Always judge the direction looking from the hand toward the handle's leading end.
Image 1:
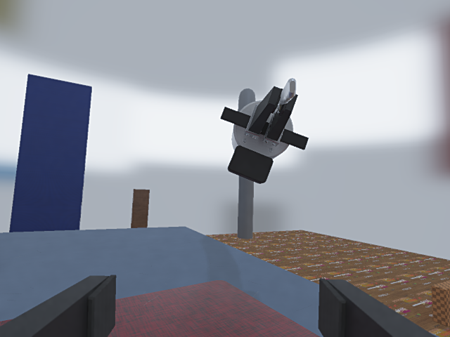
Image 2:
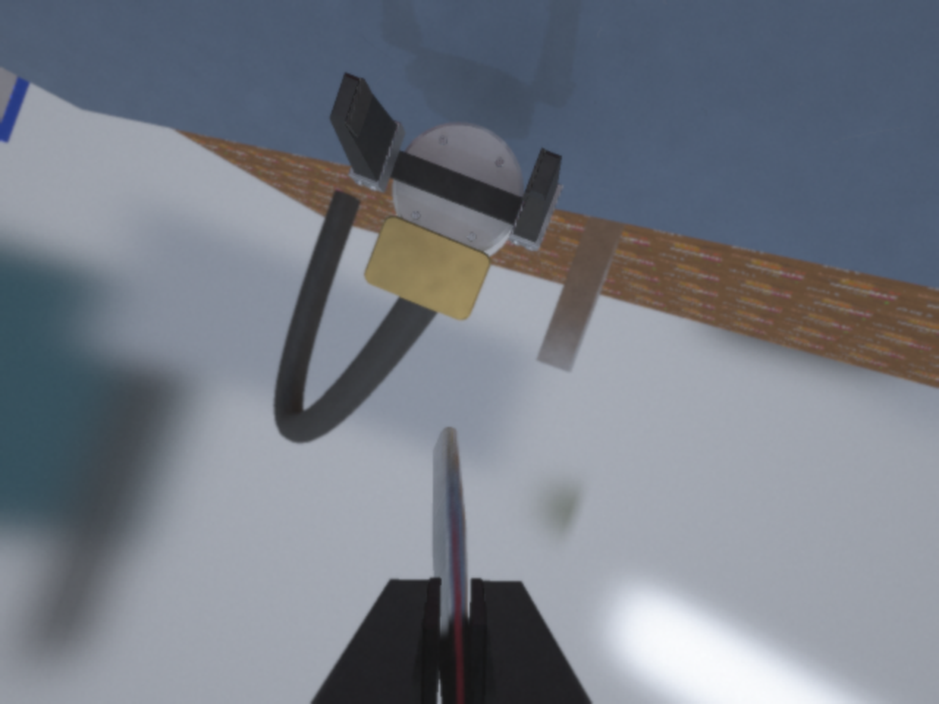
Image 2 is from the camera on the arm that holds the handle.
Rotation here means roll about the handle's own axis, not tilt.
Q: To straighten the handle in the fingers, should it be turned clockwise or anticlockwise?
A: Anticlockwise
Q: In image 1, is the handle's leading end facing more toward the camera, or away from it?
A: Toward
